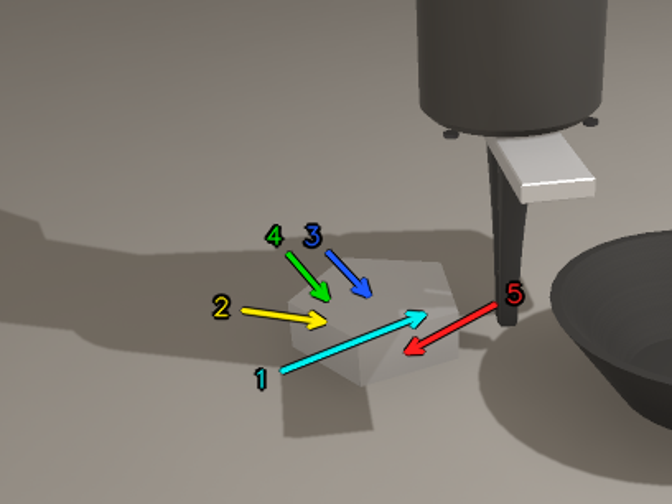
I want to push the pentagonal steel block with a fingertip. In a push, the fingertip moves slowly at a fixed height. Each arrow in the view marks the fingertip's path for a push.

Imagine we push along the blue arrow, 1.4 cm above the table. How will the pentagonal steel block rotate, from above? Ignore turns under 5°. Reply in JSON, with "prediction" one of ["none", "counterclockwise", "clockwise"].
{"prediction": "none"}
